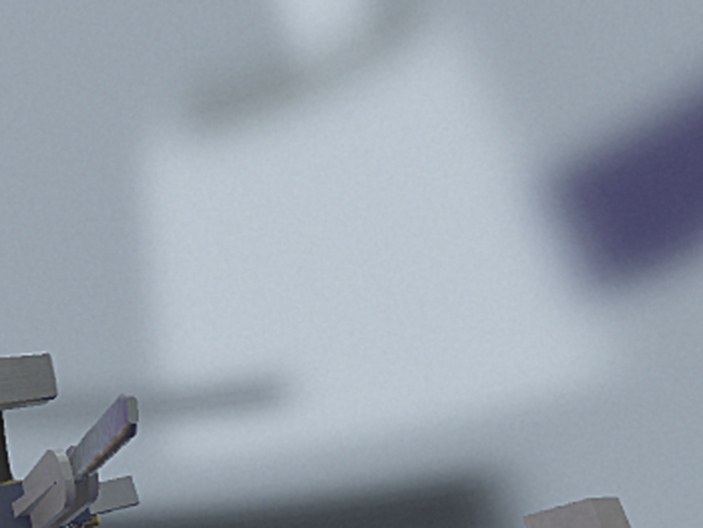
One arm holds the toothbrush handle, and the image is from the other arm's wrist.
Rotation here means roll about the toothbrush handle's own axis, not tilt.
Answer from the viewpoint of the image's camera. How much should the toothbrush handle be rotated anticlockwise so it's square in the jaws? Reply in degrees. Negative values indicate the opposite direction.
+15
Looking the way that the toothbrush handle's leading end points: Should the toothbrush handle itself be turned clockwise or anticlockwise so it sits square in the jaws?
Clockwise
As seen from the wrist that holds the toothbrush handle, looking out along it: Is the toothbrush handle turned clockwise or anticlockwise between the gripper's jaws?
Anticlockwise
